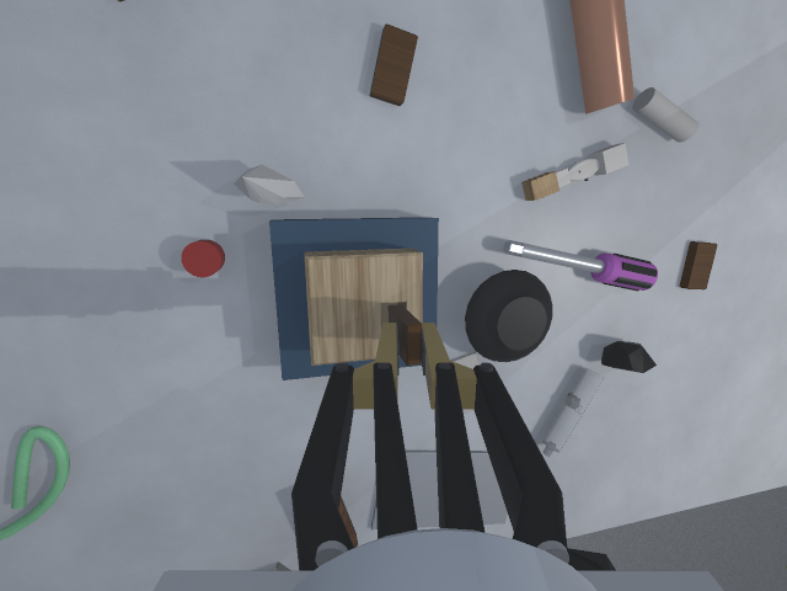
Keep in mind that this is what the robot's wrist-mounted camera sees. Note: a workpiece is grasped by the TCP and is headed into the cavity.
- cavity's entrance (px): [394, 326]
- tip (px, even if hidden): [394, 321]
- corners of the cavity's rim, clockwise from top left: [381, 303], [405, 302], [405, 347], [382, 349]
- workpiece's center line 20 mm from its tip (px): [404, 333]
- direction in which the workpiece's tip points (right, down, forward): [-0.24, -0.22, 0.95]
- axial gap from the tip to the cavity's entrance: 0 mm
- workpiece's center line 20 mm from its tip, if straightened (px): [404, 333]
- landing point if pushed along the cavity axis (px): [394, 321]
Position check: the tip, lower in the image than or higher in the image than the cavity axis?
higher
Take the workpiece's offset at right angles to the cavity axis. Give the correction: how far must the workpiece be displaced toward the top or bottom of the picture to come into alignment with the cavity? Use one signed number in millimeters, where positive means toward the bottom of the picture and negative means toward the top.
+3 mm
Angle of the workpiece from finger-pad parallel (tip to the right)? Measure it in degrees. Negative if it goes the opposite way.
-14
